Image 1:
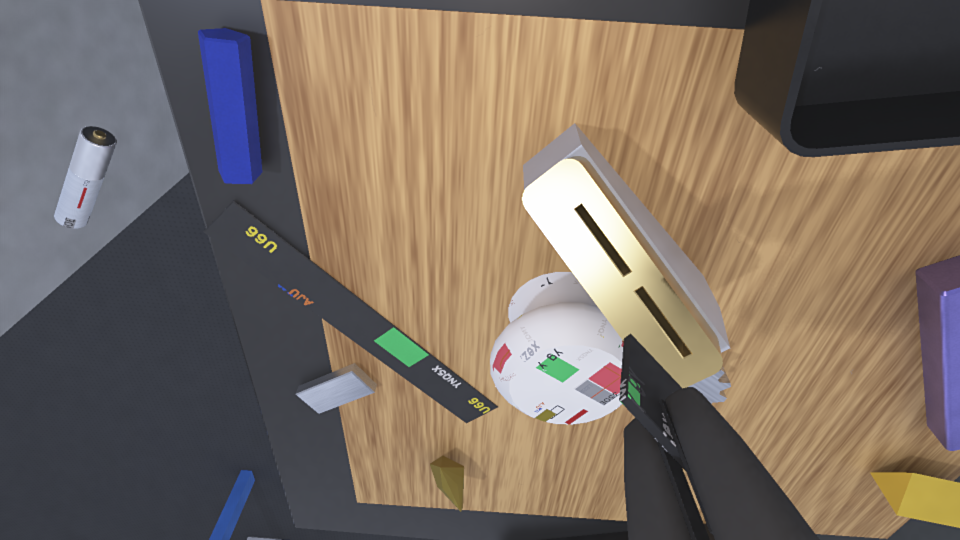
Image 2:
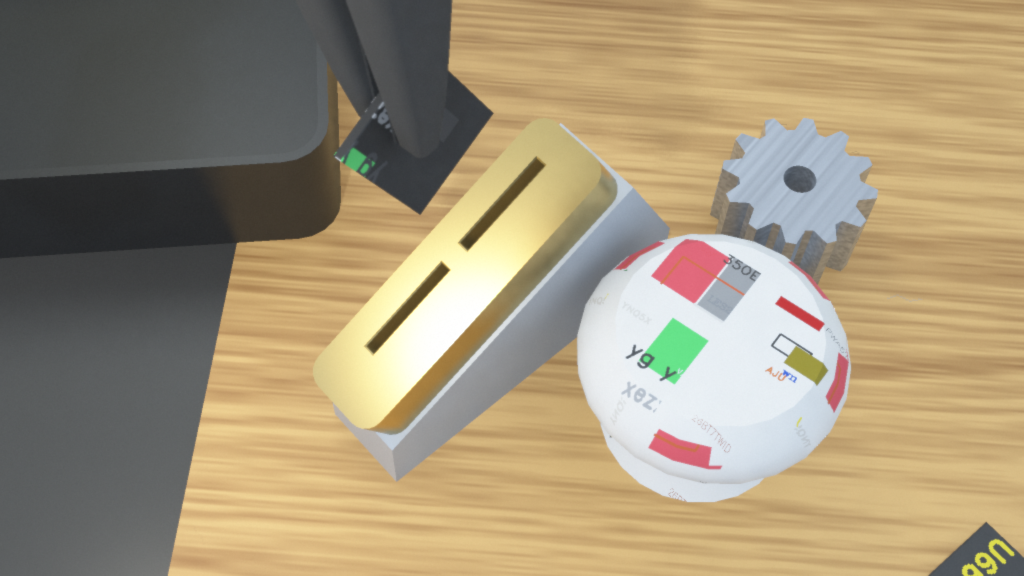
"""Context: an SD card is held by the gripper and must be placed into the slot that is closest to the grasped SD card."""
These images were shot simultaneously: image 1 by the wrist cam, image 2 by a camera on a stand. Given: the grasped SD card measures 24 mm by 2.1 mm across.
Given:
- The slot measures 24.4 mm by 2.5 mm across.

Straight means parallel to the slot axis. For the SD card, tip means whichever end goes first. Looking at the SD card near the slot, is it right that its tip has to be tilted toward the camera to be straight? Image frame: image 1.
Yes
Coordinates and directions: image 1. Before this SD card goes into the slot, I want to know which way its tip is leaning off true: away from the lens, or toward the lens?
Away from the lens
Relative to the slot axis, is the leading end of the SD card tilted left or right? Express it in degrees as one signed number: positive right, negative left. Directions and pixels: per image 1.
-3
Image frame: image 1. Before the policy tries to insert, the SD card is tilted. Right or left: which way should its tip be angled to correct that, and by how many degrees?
Right, 3 degrees
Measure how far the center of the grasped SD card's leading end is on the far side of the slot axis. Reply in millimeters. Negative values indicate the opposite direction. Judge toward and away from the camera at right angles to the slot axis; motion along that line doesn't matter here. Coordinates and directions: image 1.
0.8
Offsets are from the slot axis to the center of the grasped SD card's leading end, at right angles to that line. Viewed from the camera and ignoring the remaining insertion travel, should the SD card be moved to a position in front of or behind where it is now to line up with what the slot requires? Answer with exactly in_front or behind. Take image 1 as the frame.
in_front
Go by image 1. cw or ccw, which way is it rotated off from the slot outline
ccw
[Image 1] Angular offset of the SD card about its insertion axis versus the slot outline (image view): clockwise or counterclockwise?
counterclockwise
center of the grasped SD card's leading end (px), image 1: (662, 372)
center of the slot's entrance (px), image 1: (663, 322)
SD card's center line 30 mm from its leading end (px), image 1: (669, 441)
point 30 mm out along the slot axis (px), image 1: (660, 368)
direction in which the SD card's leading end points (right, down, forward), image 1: [0.30, -0.23, 0.93]
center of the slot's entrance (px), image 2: (501, 204)
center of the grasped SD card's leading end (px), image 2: (453, 161)
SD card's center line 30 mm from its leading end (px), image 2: (383, 105)
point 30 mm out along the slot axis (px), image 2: (451, 165)
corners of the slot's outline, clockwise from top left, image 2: (536, 157), (544, 165), (467, 250), (459, 242)
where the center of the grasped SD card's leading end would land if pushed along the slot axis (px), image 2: (505, 201)
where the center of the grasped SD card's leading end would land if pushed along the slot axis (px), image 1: (664, 325)
